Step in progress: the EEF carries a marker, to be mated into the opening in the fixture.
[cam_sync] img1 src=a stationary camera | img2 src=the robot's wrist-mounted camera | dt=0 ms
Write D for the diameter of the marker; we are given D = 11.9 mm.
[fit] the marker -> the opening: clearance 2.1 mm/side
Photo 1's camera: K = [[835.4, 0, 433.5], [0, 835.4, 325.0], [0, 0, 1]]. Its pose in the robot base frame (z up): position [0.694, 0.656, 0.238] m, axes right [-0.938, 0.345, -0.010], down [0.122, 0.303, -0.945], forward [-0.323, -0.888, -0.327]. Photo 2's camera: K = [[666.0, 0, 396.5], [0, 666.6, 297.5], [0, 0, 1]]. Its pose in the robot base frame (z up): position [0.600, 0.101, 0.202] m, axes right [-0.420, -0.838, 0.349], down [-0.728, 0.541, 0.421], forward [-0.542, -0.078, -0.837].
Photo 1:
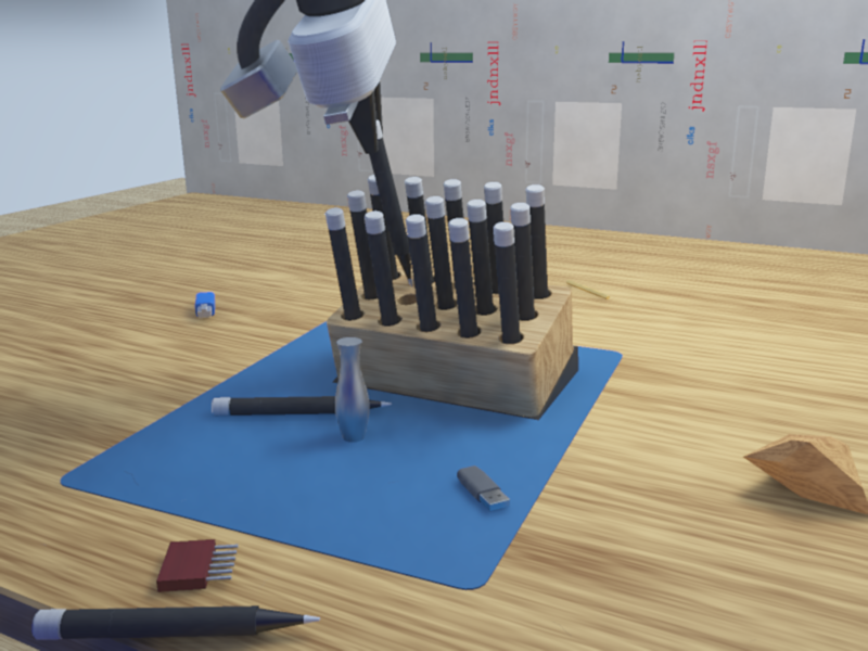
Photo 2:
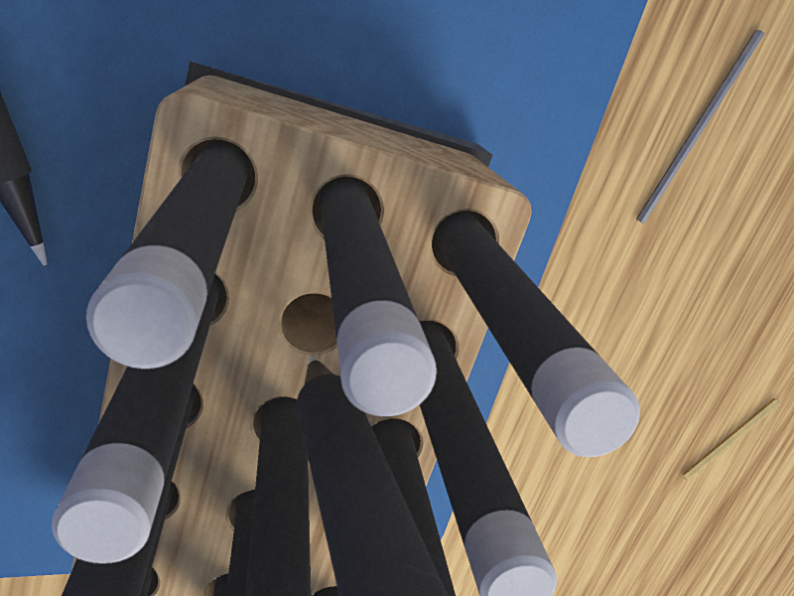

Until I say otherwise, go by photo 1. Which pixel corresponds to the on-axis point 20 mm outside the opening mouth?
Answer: (405, 274)
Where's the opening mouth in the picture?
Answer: (408, 299)
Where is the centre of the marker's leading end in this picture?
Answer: (411, 286)
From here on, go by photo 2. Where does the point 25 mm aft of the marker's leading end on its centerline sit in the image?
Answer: (326, 400)
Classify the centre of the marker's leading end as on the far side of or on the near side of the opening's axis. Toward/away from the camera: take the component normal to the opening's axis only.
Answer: far side
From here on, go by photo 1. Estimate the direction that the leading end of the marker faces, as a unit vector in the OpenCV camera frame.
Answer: [0.22, 0.89, 0.40]
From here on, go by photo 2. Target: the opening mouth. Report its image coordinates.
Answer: (313, 324)
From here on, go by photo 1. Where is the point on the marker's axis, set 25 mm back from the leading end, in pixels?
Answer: (403, 254)
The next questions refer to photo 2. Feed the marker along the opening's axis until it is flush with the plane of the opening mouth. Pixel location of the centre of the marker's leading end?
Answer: (311, 338)
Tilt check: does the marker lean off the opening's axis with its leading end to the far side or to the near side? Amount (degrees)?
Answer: 7° to the far side
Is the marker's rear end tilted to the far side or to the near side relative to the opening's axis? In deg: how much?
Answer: 7° to the near side
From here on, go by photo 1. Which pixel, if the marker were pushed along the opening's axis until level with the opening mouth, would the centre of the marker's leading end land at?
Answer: (413, 299)
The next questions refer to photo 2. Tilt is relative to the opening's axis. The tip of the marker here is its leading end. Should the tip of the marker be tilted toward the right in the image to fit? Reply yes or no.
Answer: yes
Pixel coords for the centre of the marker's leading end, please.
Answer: (311, 357)
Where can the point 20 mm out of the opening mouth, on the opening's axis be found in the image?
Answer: (315, 362)
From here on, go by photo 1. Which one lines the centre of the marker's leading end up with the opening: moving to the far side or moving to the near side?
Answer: far side
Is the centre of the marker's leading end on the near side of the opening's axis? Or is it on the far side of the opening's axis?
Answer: near side
